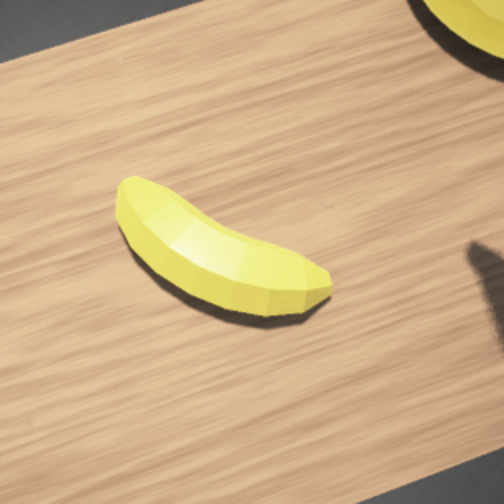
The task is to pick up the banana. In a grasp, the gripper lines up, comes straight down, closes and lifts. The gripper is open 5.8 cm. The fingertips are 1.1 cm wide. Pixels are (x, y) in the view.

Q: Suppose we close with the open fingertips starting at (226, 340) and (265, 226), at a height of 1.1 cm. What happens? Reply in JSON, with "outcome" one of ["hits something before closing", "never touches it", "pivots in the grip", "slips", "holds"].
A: {"outcome": "holds"}
